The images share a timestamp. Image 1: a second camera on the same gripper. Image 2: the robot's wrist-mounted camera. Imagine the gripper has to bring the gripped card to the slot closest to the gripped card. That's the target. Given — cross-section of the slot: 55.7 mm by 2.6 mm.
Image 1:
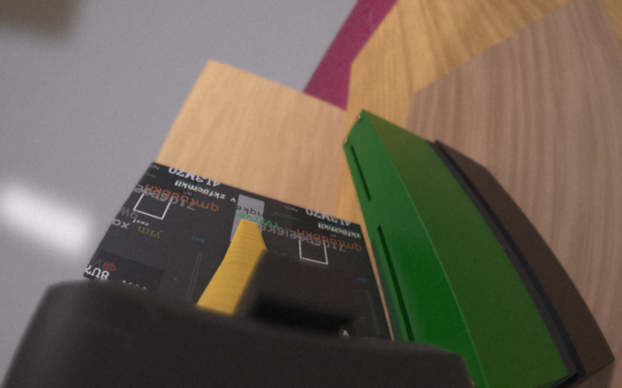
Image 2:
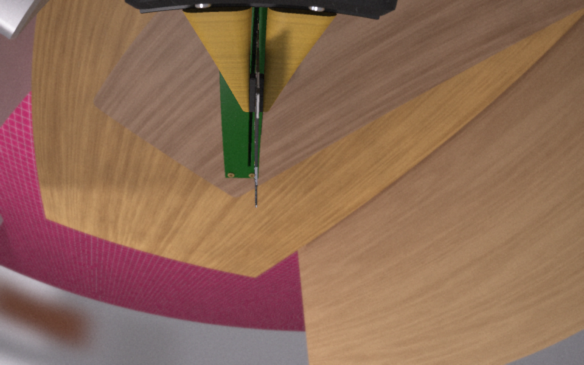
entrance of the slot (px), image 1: [393, 278]
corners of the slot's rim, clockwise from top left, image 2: [254, 6], [259, 7], [254, 89], [250, 89]
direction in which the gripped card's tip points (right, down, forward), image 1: [0.92, 0.29, 0.27]
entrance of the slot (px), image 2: [254, 50]
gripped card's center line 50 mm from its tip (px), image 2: [256, 103]
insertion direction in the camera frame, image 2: [-0.07, -0.77, 0.63]
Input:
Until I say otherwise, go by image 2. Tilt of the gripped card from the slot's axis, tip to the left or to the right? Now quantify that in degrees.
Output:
left, 1°
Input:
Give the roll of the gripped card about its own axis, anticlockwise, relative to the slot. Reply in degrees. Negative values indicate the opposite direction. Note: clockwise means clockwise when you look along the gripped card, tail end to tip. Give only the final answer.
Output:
1
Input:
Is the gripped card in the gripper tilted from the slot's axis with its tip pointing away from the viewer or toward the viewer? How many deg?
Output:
away, 1°
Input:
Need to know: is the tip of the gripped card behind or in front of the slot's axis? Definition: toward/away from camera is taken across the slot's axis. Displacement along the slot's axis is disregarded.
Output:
behind
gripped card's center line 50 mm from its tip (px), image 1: [233, 241]
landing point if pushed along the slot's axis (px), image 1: [390, 278]
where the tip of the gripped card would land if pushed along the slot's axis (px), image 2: [256, 52]
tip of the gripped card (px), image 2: [256, 57]
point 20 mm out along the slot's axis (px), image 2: [253, 65]
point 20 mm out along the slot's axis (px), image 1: [345, 267]
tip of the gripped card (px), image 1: [374, 275]
